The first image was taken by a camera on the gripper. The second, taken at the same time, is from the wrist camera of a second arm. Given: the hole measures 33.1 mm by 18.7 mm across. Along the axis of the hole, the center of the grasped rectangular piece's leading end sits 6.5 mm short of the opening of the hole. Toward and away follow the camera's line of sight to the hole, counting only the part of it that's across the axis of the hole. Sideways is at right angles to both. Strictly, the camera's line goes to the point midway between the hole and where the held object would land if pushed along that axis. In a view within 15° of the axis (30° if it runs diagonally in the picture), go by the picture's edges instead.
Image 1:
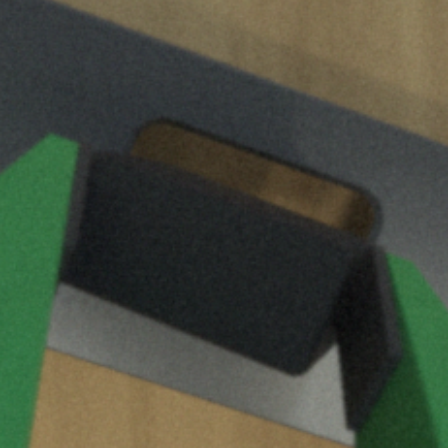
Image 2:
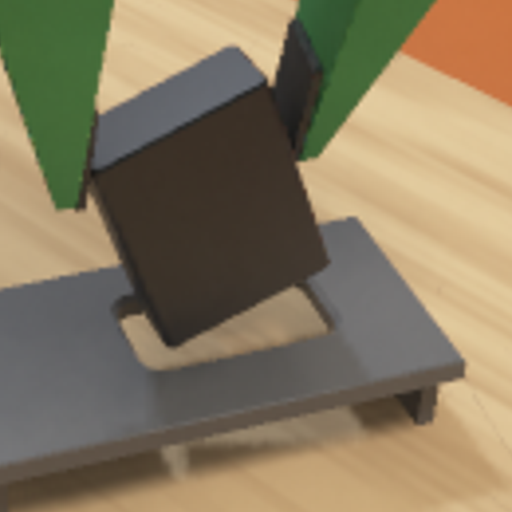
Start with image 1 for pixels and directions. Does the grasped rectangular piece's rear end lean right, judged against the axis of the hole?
no
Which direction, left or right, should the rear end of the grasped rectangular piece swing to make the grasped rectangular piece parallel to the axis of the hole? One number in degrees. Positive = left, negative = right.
-8
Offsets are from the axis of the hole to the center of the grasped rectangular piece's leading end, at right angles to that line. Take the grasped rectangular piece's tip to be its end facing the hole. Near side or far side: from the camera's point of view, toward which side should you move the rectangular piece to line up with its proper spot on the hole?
Near side
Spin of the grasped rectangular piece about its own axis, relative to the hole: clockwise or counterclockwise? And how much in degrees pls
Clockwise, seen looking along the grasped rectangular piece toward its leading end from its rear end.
0°
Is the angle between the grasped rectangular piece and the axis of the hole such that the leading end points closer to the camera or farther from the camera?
farther
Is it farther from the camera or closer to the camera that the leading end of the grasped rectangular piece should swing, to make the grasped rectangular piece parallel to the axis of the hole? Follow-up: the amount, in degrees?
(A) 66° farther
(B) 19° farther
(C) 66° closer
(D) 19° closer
D
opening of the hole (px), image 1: x=240, y=228
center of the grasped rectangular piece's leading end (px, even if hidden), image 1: x=246, y=255
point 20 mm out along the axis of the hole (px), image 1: x=263, y=266
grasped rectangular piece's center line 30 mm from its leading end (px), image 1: x=205, y=261
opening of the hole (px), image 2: x=225, y=314
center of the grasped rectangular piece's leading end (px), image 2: x=235, y=287
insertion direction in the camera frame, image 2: [0.01, 0.67, 0.74]
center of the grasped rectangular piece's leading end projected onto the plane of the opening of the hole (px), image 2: x=233, y=320
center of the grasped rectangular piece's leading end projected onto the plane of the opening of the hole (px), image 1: x=239, y=243
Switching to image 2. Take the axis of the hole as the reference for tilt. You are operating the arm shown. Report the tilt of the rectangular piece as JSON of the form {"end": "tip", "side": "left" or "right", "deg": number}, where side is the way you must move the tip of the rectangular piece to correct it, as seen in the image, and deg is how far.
{"end": "tip", "side": "left", "deg": 20}
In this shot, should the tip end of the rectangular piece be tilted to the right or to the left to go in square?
It should be tilted to the left.
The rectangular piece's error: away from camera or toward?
Toward the camera.
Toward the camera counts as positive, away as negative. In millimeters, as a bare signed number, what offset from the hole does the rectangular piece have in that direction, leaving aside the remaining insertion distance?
1.5
